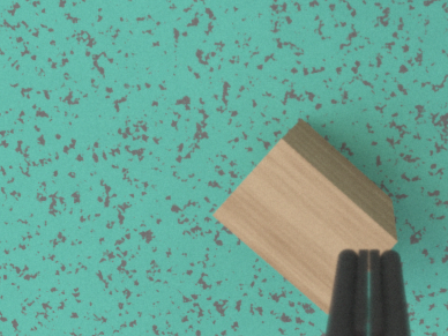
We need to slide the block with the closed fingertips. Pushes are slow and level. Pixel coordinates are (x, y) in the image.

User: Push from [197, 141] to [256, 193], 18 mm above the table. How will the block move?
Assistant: It slides, and turns counterclockwise by about 15° (seen from above).
